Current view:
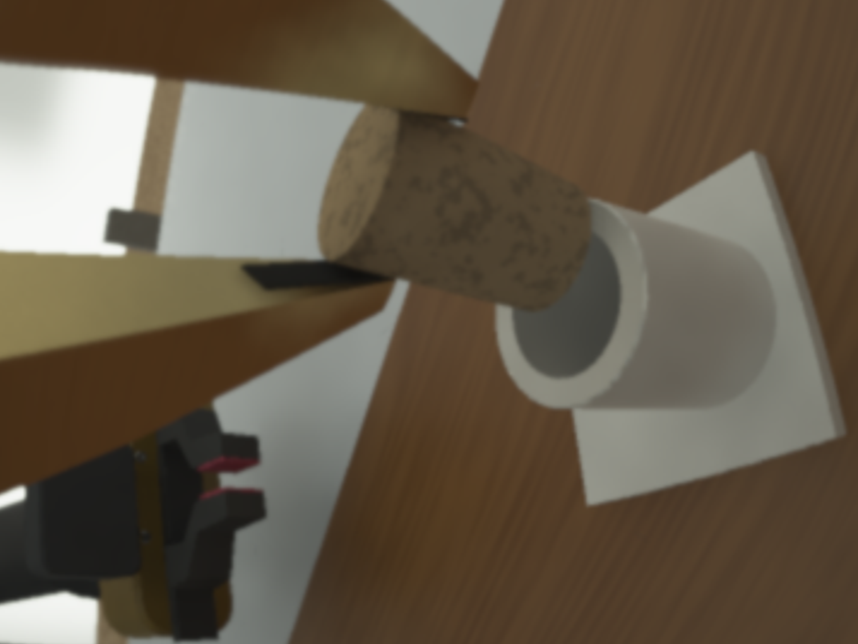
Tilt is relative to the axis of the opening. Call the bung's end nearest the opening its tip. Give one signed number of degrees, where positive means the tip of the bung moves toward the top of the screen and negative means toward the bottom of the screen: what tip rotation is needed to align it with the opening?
7.2

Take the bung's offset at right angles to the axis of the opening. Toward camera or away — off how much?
5 mm away from the camera.

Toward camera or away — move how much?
5 mm toward the camera.

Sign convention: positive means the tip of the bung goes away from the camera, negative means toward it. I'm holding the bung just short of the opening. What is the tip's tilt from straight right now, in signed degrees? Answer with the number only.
-8.0

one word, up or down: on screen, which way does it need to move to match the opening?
down

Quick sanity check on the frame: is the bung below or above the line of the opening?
Above
